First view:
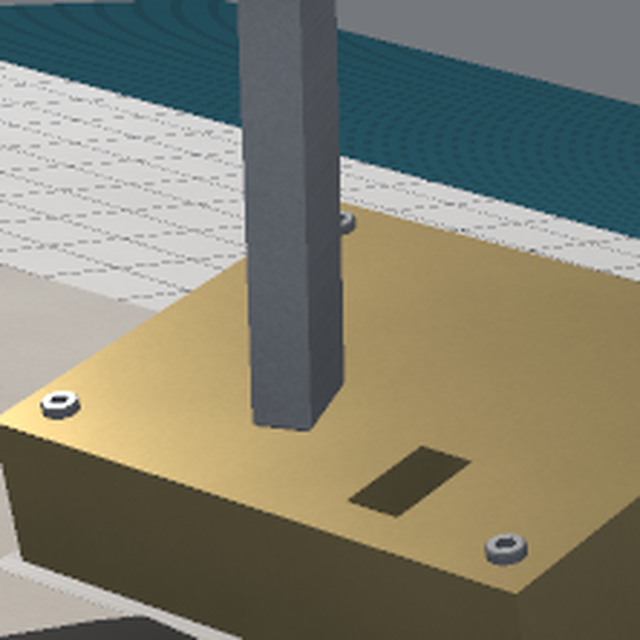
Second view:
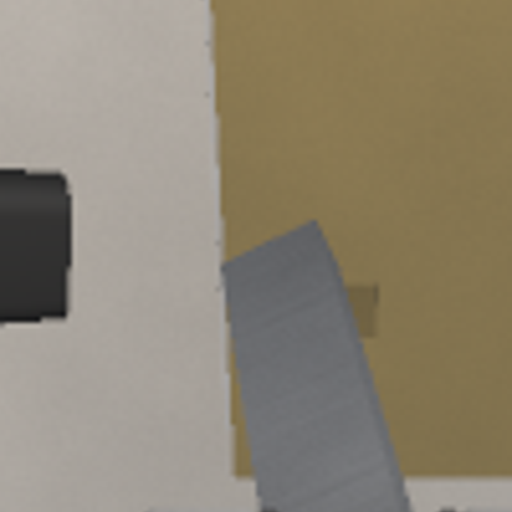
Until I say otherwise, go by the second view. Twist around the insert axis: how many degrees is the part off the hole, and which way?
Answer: 24°, counterclockwise
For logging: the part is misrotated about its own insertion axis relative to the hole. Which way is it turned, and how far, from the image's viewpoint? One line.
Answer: counterclockwise 24 degrees
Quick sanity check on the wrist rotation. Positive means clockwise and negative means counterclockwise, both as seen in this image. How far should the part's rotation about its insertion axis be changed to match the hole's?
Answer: 24°
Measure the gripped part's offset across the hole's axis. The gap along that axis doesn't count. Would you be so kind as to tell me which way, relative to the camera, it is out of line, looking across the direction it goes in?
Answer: Toward the camera
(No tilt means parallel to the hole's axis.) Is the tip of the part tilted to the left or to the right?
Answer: The tip is tilted to the left.
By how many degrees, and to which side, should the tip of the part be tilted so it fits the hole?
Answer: 8° to the right
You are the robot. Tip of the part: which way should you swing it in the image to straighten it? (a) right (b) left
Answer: a
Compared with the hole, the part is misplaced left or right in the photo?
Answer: Left
